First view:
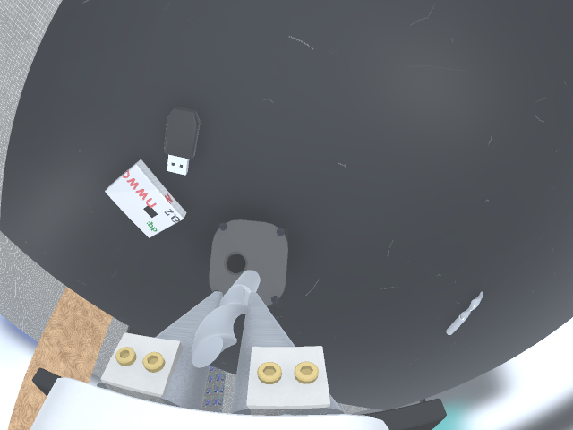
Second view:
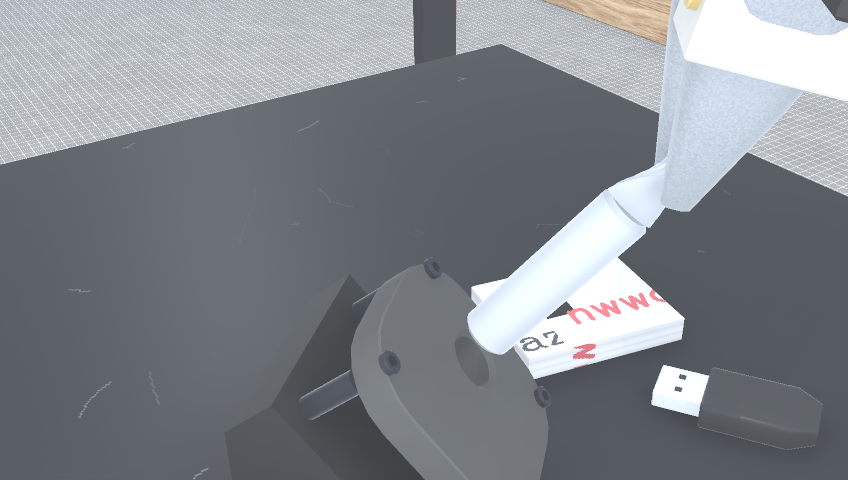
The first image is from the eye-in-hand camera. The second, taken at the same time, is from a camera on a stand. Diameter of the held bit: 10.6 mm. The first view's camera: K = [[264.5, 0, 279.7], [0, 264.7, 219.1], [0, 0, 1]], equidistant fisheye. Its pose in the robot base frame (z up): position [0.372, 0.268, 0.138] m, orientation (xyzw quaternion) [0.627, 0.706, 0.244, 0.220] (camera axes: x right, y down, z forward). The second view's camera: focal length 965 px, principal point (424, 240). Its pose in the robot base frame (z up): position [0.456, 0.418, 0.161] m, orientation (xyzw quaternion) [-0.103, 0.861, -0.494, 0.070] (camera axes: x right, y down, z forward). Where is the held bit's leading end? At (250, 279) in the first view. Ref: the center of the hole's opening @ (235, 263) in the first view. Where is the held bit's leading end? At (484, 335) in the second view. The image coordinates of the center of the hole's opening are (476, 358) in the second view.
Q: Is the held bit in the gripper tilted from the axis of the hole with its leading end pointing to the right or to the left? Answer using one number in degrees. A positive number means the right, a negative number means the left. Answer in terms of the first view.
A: +5
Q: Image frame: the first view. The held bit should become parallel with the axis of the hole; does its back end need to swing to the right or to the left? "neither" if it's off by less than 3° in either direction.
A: Right
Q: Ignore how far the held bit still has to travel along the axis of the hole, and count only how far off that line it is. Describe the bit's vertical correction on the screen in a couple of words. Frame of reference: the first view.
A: Move it up
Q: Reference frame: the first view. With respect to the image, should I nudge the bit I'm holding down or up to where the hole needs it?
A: up
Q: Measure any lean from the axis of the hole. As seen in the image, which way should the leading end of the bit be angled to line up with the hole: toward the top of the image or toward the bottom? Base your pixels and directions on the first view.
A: bottom
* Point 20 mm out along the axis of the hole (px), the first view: (232, 261)
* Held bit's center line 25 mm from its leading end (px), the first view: (244, 289)
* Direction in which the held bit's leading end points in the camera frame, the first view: [0.00, 0.03, 1.00]
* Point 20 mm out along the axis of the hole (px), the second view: (551, 319)
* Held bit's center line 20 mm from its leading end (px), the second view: (554, 273)
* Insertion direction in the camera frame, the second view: [-0.74, 0.46, 0.49]
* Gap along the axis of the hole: 11 mm
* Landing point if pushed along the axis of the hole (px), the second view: (441, 358)
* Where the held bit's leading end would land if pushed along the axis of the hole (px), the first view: (250, 279)
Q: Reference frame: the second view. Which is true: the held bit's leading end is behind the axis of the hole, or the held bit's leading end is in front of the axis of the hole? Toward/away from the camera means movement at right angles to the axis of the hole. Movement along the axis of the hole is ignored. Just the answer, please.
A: In front
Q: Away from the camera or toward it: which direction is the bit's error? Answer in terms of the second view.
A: Toward the camera.
